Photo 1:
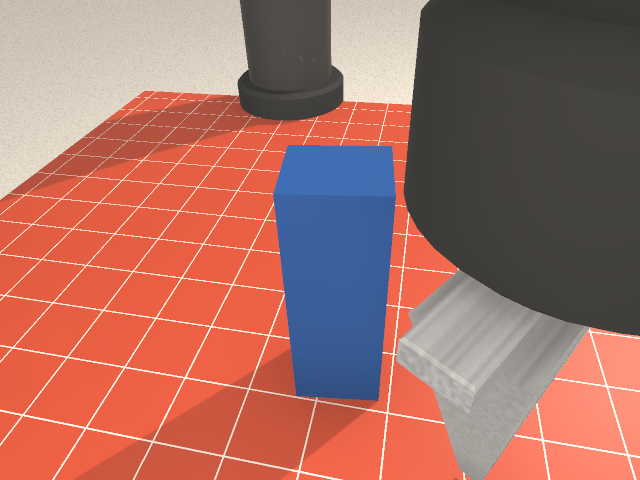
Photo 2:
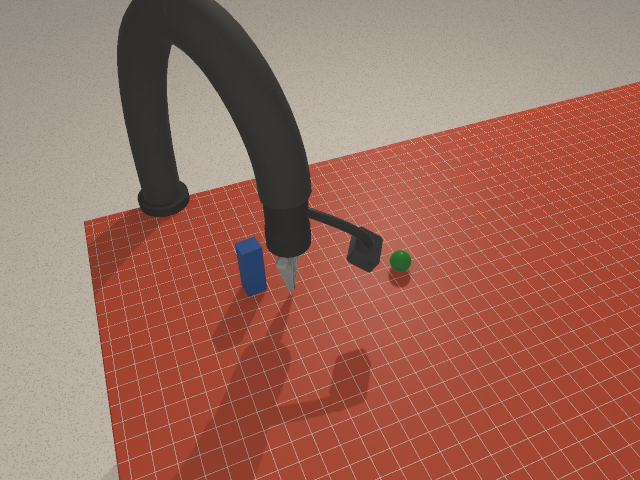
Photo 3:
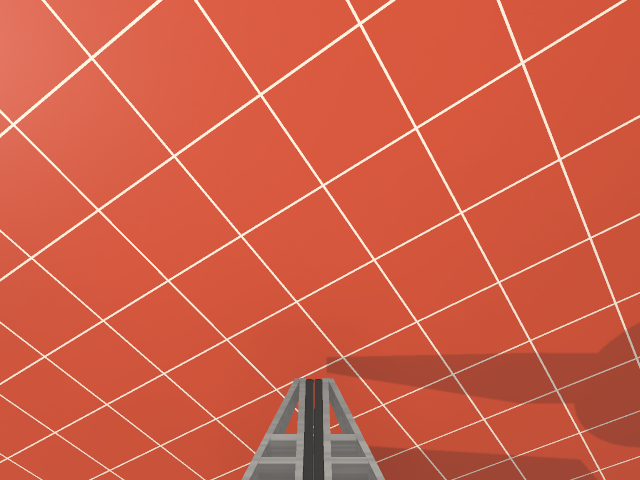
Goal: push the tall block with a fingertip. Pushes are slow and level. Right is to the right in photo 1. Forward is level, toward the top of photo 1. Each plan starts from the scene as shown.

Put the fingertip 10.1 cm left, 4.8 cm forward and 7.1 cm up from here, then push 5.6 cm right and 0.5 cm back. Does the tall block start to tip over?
Yes

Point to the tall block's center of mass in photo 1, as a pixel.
(338, 286)

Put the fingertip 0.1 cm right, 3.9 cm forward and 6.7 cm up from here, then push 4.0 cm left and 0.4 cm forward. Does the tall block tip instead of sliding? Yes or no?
Yes

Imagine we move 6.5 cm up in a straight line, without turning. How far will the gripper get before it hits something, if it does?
All the way
